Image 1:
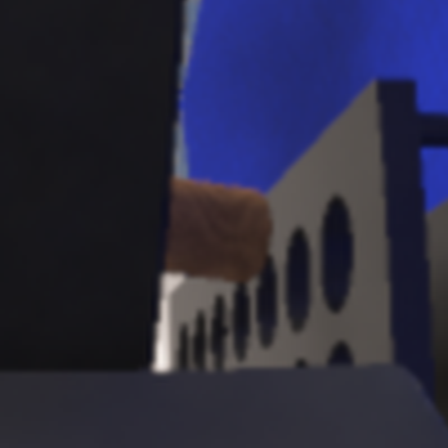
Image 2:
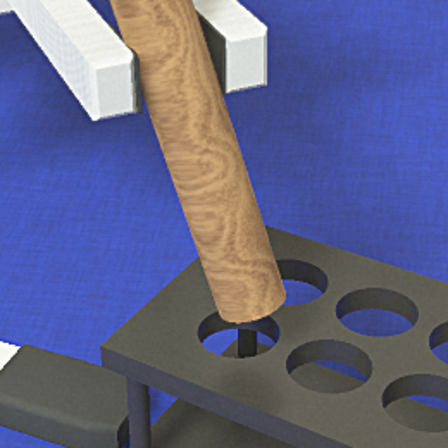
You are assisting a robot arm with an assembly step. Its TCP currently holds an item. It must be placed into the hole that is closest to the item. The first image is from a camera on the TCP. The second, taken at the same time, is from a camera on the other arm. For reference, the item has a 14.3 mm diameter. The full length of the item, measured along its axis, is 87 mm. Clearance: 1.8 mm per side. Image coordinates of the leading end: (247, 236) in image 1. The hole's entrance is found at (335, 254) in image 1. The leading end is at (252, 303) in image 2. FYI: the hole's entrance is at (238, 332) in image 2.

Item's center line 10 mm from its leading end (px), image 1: (189, 228)
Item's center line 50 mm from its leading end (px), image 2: (178, 81)
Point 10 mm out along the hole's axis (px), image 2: (238, 295)
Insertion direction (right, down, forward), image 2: [0.07, 0.78, 0.63]
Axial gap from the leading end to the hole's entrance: 12.3 mm
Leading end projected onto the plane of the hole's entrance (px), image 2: (251, 349)
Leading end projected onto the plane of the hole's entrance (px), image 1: (324, 237)
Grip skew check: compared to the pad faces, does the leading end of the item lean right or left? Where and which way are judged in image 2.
Right
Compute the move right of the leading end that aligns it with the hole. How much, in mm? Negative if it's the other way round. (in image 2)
-2.8
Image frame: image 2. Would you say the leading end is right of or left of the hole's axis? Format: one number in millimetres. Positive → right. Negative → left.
2.8
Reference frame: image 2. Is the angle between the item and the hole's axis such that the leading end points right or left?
Right
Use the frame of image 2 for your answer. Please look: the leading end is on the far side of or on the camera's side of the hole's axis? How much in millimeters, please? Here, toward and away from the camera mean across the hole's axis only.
Camera's side, 6.0 mm
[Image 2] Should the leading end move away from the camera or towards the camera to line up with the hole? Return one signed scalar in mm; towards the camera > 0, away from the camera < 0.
-6.0
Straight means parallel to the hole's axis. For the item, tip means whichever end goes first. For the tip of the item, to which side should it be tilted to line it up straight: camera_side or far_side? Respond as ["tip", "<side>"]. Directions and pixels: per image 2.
["tip", "far_side"]
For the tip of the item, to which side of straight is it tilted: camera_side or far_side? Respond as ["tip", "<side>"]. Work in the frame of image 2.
["tip", "camera_side"]
